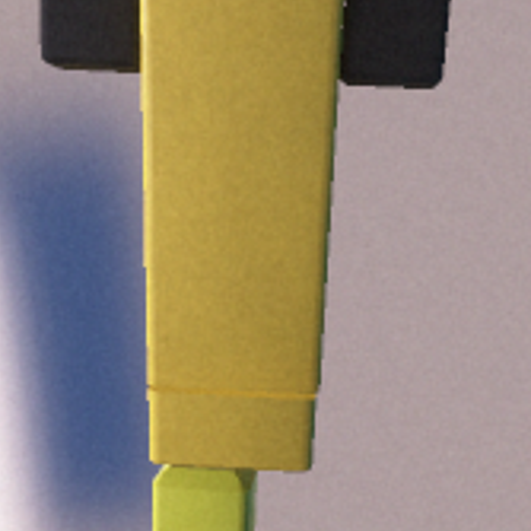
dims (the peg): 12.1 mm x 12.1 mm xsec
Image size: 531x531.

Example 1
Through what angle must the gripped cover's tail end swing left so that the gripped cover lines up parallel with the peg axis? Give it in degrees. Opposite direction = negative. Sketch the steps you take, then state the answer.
Leading end at (236, 440)
30 mm back along its center line: (242, 180)
If it were straight, that would be at (246, 178)
The difference has a component of 4.3 px left
At about 8.99 px/mm, that's 4.3 / 8.99 = 0.5 mm
Its tail end leans asin(0.5 / 30) = 1° that way, so its leading end points right
Final answer: -1
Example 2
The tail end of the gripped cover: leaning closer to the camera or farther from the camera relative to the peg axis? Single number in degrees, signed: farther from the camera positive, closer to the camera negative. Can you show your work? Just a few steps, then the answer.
If it were straight, the gripped cover would be seen about 76° from end-on
It's seen about 70° from end-on
Its tail end leans 76 - 70 = 6° closer to the camera, so its leading end points farther from the camera
Final answer: -6
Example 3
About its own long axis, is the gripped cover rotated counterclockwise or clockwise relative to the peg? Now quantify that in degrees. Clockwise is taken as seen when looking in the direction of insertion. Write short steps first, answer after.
Across its leading end, its midline runs from (159, 436) to (313, 444)
Matched to the peg, that would run from (160, 435) to (313, 446)
So it's rolled about 2° counterclockwise
Final answer: Counterclockwise, 2°
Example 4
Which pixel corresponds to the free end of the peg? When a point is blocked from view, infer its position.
(206, 460)
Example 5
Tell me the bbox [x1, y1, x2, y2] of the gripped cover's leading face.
[148, 411, 315, 473]
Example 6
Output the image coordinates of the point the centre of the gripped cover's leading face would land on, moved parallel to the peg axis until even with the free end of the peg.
(235, 463)
